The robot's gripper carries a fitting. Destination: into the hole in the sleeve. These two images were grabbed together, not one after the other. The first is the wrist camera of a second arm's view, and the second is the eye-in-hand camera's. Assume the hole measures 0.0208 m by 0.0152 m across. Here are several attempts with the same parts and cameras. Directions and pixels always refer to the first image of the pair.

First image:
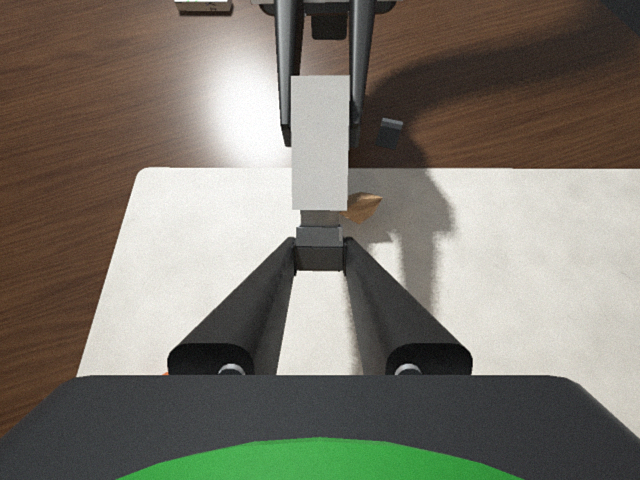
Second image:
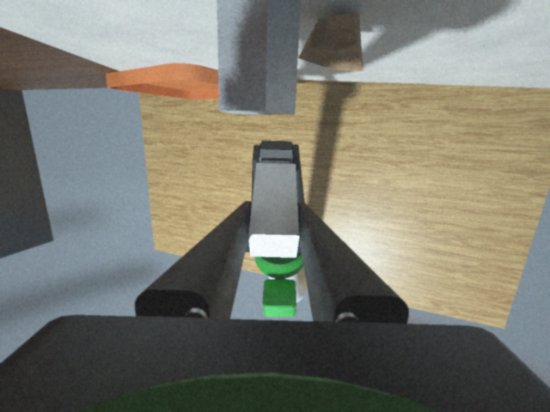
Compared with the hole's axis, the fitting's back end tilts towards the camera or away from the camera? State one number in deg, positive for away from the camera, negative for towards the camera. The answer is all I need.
0

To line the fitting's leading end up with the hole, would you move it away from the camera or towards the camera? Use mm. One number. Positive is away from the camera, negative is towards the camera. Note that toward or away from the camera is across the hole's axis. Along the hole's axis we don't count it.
0

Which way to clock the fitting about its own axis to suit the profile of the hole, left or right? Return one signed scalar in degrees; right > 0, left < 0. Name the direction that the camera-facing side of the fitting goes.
0

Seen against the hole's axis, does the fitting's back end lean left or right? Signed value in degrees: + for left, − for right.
0

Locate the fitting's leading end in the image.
(320, 225)

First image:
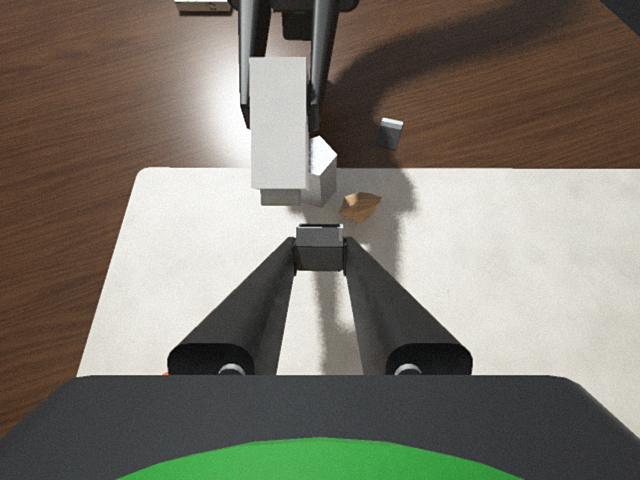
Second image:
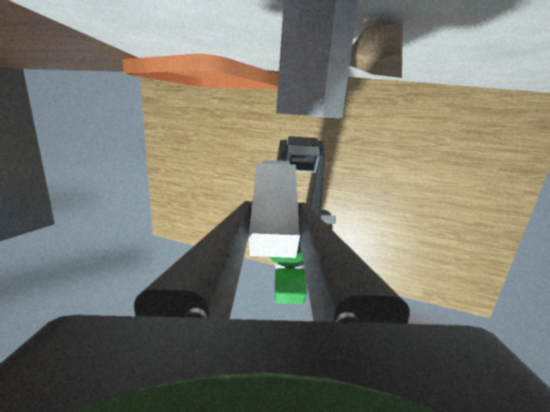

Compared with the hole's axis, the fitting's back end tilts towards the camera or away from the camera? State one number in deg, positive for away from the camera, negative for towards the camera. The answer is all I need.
3

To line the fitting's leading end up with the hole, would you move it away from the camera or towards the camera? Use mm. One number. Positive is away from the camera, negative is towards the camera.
-5

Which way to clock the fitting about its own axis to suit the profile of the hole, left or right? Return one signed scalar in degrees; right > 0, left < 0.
-1

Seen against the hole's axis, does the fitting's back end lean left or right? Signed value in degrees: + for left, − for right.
0

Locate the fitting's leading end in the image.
(281, 205)

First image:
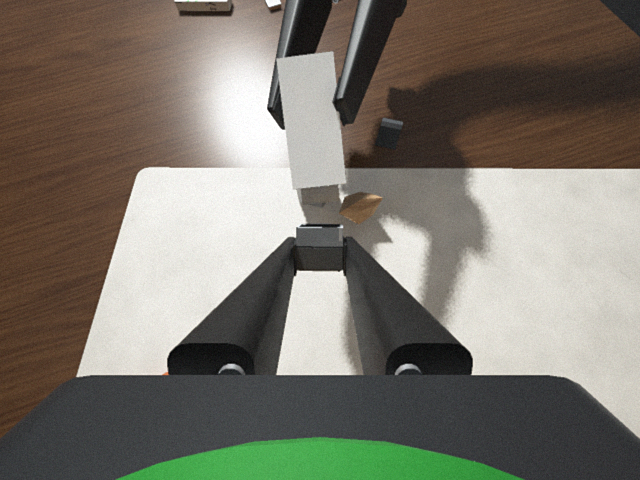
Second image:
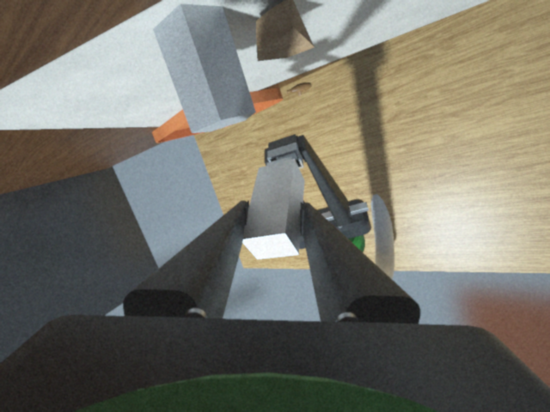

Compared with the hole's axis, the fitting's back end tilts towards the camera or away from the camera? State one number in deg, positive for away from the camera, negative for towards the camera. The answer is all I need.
0

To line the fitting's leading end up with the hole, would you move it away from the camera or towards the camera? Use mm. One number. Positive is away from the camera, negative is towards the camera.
-7

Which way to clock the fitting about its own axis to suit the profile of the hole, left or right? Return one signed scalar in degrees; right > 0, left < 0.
-2

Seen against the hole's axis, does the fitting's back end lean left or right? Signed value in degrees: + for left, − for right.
7

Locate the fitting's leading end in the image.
(321, 202)
